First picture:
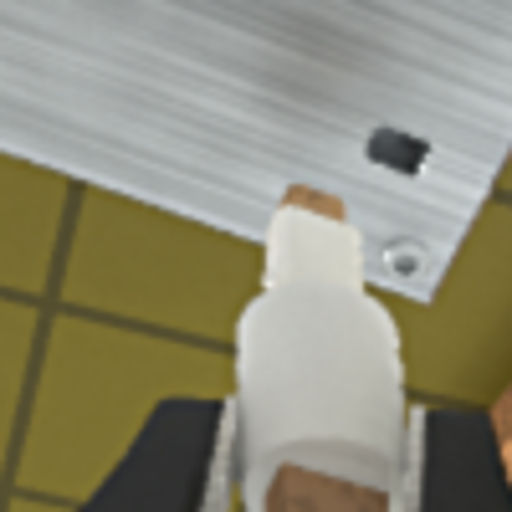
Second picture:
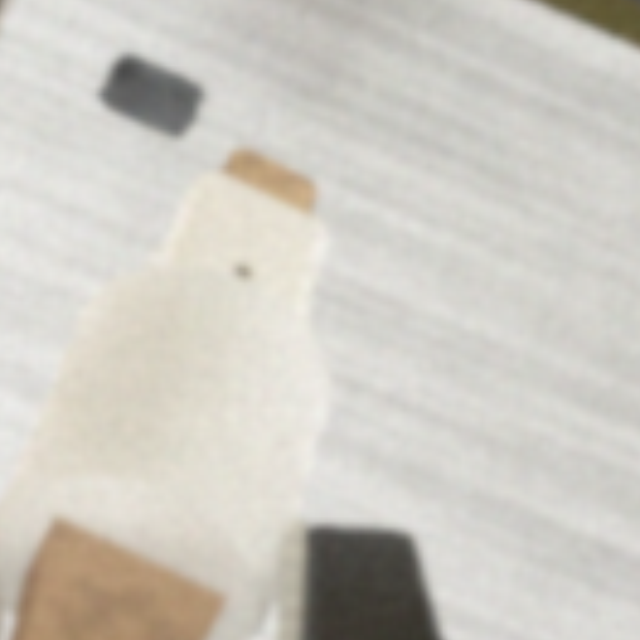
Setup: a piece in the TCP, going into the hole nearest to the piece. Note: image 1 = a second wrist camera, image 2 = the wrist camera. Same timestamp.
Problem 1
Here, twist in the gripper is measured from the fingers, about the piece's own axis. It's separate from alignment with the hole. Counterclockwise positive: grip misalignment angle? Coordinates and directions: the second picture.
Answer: -23°
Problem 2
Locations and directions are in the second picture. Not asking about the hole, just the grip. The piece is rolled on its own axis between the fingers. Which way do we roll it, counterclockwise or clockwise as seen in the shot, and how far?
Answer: Counterclockwise, 23°
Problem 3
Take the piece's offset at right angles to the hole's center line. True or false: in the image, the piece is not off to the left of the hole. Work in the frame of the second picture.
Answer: True
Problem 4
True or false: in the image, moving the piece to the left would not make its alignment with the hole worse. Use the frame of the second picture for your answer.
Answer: True
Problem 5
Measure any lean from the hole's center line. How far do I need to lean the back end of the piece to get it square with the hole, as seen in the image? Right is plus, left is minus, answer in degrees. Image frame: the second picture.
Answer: 4°
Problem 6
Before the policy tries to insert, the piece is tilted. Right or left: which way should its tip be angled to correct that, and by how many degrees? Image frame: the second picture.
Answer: Left, 4 degrees
